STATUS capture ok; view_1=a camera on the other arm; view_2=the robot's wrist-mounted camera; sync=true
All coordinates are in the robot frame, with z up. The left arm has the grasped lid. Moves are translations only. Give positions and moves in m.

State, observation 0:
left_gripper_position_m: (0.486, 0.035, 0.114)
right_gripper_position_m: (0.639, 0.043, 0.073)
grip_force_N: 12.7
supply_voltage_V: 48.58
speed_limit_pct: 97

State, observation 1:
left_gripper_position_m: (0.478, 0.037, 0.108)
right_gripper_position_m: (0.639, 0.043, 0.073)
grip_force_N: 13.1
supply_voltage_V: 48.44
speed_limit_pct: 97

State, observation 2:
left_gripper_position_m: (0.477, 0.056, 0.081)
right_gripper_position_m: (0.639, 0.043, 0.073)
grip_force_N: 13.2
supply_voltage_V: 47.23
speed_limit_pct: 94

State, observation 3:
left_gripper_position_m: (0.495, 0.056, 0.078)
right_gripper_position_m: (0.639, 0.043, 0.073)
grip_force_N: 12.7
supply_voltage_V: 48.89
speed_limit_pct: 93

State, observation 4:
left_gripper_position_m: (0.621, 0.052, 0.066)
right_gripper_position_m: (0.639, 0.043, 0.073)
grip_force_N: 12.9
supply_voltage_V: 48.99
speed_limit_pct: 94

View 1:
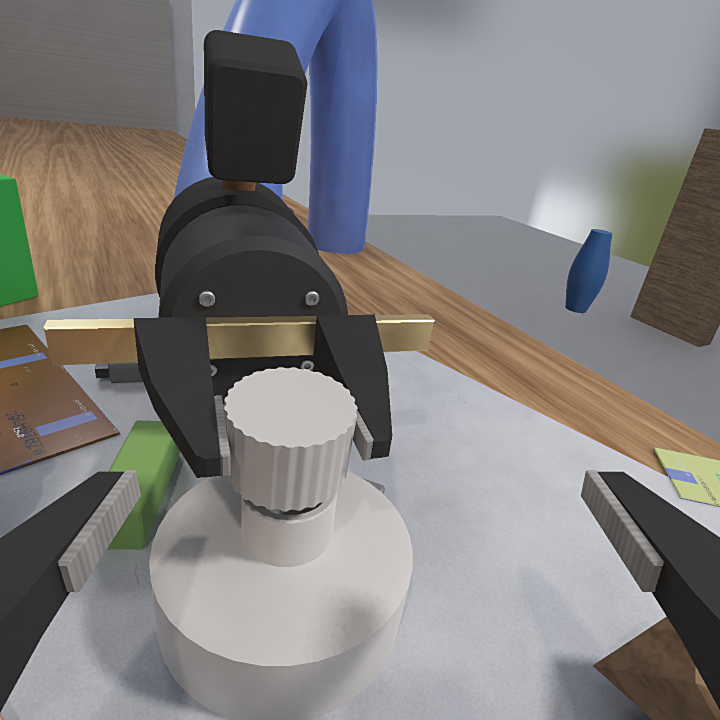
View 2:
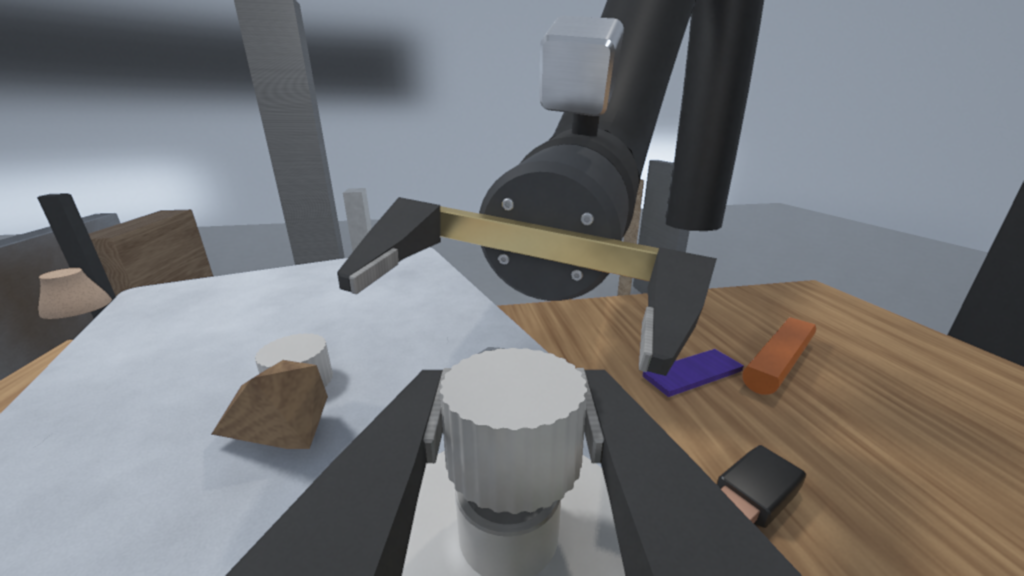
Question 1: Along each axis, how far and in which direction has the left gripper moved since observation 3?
(0.126, -0.004, -0.012)

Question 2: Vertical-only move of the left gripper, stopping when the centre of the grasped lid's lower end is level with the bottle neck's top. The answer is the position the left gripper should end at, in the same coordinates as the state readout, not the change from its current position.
(0.621, 0.052, 0.058)
